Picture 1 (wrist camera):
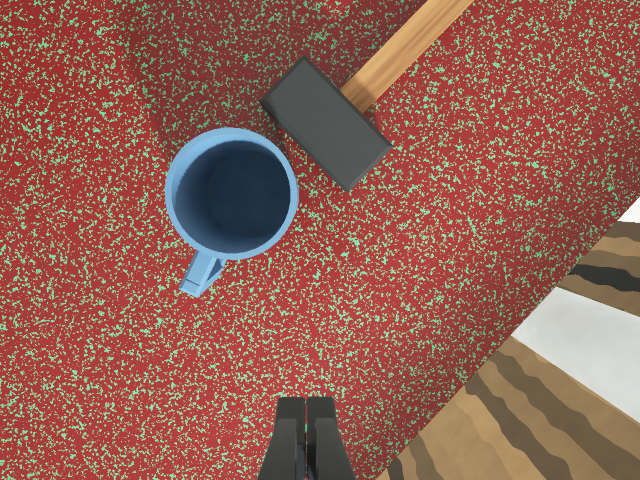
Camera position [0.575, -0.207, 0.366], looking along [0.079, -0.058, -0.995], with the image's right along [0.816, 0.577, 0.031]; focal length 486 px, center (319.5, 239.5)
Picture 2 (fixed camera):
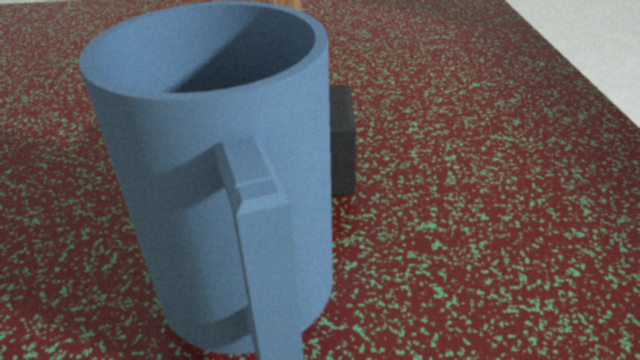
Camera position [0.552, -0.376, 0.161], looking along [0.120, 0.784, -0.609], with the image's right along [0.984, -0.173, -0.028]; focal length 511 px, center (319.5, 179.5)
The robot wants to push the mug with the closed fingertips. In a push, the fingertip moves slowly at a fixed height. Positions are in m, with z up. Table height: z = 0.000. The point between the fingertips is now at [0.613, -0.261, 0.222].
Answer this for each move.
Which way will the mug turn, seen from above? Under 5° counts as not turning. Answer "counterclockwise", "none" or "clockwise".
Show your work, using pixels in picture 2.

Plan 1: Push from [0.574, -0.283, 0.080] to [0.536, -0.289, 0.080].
Center of mass: [236, 204]
Path: [352, 202] to [195, 241]
Looking along the push, its line passes 0.051 m left of the center of mass.
Pushing on the left turns it clockwise.
Answer: clockwise
